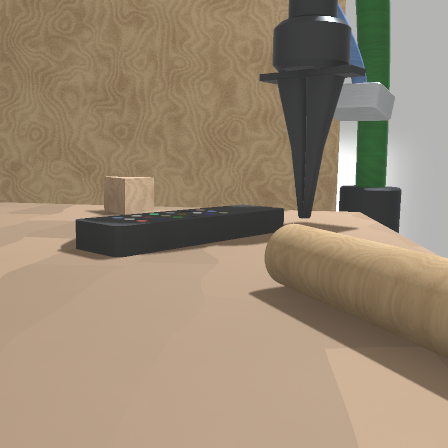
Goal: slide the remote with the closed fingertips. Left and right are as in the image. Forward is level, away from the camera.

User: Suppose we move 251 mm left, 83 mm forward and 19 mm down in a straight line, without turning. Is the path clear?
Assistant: No
